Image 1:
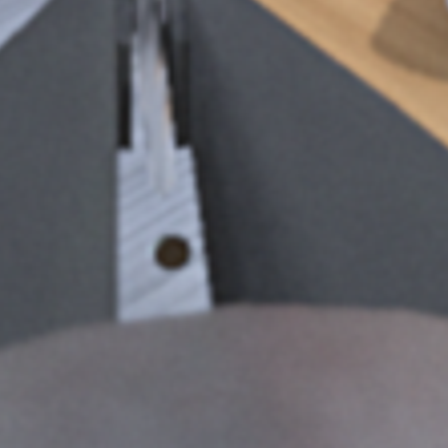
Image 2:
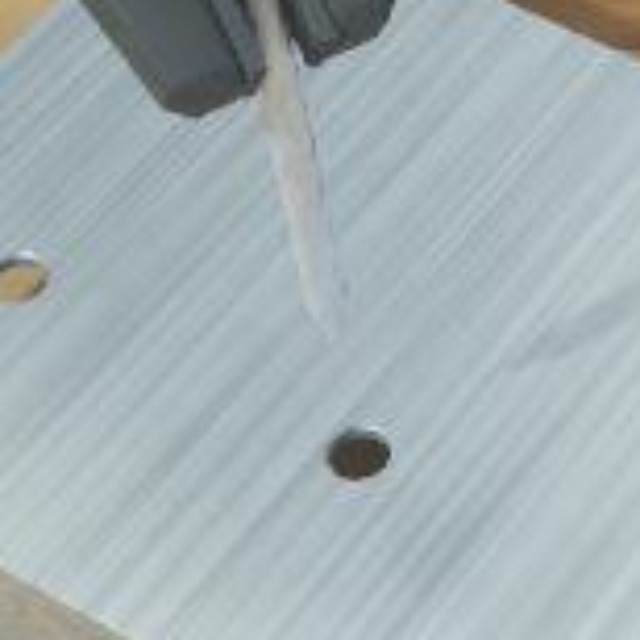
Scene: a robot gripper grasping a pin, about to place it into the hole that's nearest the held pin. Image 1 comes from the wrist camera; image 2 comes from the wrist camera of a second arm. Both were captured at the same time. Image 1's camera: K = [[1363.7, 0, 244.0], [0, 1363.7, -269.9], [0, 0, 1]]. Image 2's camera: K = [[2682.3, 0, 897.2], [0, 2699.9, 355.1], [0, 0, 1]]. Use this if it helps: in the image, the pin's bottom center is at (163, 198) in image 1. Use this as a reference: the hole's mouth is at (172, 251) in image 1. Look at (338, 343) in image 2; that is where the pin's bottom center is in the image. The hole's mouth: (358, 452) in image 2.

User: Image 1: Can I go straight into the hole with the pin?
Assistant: Yes. It's lined up and straight, so guide it straight in.
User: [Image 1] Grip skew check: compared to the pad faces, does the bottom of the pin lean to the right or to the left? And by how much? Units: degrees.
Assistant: Right, 4°
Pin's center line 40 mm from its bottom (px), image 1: (148, 28)
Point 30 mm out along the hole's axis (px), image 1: (161, 142)
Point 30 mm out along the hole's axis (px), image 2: (311, 243)
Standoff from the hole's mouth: 16 mm
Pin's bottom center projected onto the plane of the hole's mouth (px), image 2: (361, 449)
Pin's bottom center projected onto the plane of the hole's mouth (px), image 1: (169, 253)
